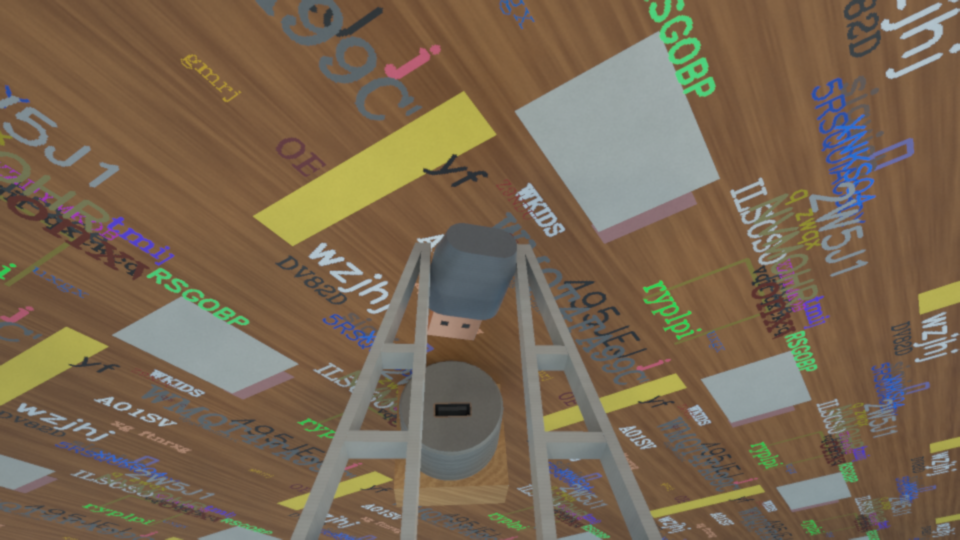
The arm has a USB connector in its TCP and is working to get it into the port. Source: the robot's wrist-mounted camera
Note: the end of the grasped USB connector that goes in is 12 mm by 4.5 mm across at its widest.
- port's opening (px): [452, 409]
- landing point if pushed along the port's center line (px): [448, 439]
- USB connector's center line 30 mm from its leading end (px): [478, 249]
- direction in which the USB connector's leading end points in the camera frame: [-0.24, 0.65, 0.72]
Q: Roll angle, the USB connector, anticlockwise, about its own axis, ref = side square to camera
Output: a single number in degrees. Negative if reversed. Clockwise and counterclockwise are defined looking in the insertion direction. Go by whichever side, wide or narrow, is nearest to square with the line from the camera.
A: 15
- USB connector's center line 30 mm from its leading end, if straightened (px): [452, 249]
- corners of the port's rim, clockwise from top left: [434, 404], [470, 403], [470, 415], [434, 416]
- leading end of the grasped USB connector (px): [450, 330]
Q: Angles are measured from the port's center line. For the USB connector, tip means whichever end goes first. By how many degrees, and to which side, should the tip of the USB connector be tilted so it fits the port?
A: 11° to the right
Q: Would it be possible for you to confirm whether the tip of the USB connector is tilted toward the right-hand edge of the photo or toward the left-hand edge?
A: It is tilted toward the left-hand edge.
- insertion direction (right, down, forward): [-0.05, 0.65, 0.76]
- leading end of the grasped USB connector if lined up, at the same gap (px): [456, 296]
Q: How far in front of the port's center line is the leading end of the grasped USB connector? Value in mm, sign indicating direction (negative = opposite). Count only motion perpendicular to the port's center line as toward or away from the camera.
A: 10.9
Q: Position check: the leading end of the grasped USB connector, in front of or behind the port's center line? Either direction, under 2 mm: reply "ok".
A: in front
